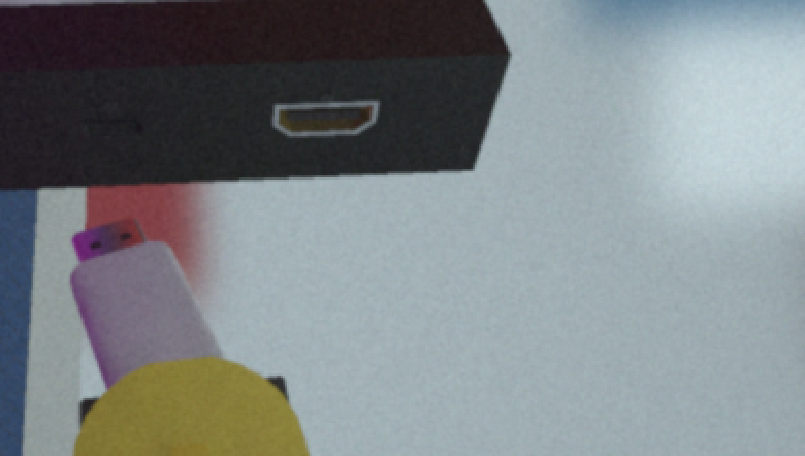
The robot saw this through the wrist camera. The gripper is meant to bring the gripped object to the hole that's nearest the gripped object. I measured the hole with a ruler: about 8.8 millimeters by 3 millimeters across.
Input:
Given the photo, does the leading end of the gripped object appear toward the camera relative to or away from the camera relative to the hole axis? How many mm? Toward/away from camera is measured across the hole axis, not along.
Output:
toward, 7 mm
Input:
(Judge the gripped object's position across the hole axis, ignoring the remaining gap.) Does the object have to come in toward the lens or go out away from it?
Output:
out
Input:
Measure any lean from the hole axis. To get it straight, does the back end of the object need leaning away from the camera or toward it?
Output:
Away from the camera
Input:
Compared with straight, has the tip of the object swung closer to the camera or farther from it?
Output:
farther
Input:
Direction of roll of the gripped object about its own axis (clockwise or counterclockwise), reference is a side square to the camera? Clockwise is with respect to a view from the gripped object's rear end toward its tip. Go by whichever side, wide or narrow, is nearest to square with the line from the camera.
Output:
clockwise
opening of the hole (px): [113, 127]
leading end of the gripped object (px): [104, 231]
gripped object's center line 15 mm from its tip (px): [142, 318]
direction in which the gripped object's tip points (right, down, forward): [-0.38, -0.62, 0.68]
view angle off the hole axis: 41°
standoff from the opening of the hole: 27 mm
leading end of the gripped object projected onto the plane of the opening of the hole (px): [114, 90]
